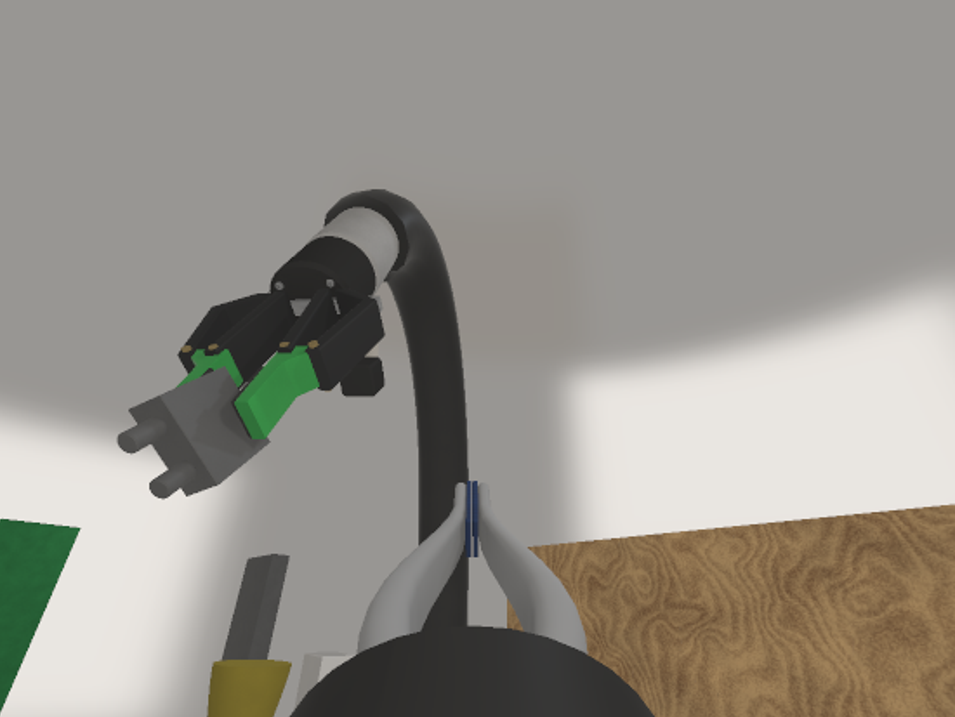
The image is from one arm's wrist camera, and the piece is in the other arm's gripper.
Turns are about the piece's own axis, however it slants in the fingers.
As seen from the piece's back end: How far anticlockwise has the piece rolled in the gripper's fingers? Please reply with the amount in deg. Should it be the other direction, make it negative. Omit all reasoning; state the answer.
-19.8

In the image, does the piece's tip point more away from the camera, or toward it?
Toward

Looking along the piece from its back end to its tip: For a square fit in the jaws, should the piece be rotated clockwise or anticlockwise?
Anticlockwise

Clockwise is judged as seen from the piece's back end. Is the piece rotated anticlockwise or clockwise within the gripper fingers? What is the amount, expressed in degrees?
Clockwise, 19.8°
